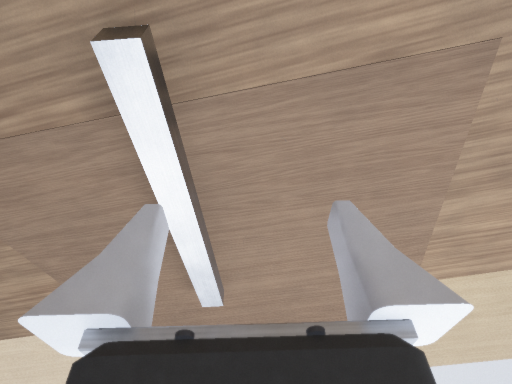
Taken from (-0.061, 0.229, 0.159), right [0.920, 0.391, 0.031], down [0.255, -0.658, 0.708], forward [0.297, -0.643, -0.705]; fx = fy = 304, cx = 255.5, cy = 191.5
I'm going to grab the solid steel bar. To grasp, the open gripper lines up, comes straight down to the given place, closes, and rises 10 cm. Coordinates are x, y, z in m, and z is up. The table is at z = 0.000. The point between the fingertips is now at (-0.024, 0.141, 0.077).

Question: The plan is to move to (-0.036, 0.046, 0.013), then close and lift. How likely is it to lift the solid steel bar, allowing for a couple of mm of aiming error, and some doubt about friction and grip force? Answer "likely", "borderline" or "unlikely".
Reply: likely

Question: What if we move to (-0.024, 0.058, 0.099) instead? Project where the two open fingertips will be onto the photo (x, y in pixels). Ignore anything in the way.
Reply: (127, 341) and (254, 337)

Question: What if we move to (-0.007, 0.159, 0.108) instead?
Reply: (214, 267) and (424, 262)

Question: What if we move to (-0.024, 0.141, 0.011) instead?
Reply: (186, 126) and (306, 125)

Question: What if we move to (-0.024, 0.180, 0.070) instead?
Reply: (192, 132) and (387, 129)

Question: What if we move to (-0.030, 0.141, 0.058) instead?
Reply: (160, 181) and (310, 178)

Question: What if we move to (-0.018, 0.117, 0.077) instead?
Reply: (169, 250) and (314, 247)
